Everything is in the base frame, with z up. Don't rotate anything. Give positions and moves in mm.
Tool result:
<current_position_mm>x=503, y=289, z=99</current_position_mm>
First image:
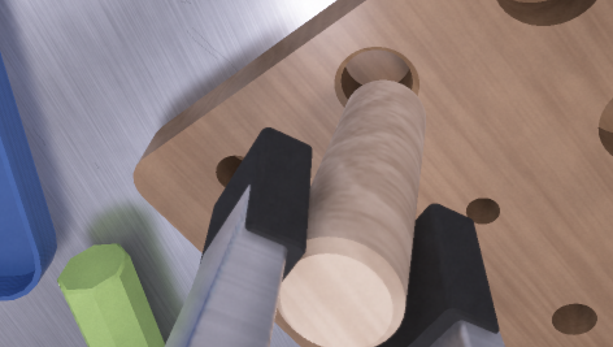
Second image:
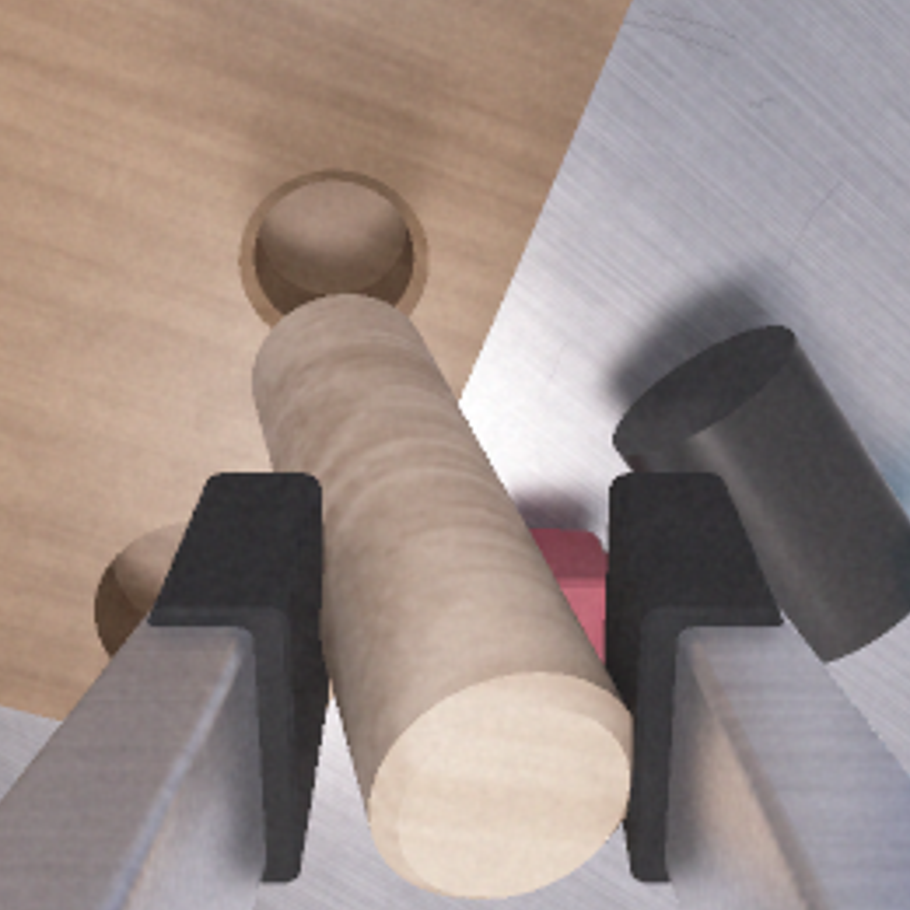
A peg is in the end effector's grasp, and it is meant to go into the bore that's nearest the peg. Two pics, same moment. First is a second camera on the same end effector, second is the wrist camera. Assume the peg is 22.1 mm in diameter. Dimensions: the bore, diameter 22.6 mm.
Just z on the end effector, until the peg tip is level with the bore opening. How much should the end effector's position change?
x=0, y=0, z=-27
